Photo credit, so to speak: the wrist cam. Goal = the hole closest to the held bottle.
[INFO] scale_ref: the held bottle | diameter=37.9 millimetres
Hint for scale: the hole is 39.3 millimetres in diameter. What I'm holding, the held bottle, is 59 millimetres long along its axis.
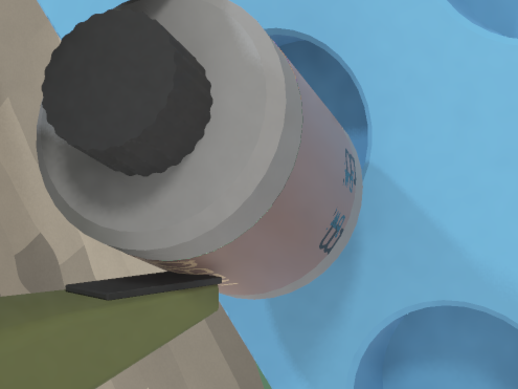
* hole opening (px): [269, 135]
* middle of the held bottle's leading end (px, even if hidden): [261, 195]
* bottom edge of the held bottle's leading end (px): [263, 289]
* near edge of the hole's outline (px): [364, 121]
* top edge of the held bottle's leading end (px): [259, 107]
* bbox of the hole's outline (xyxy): [183, 34, 365, 235]
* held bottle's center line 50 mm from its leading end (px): [139, 102]
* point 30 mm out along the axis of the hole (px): [193, 139]
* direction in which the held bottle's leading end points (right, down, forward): [0.38, 0.30, 0.87]

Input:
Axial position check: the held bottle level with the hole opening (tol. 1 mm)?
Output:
no
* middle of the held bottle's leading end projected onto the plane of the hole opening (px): [292, 189]
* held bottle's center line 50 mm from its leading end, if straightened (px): [99, 226]

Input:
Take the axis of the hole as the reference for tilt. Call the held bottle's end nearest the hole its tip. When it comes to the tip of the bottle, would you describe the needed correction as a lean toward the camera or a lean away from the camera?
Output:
Toward

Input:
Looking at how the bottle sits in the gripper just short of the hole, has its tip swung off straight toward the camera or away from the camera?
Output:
Its tip has swung 8° away from the camera.

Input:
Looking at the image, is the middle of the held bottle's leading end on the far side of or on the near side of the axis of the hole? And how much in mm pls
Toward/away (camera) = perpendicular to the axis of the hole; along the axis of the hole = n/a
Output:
near side, 3.4 mm

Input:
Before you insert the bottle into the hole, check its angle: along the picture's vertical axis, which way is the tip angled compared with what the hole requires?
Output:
Down

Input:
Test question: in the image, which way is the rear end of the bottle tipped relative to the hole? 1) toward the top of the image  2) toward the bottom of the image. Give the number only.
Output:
1
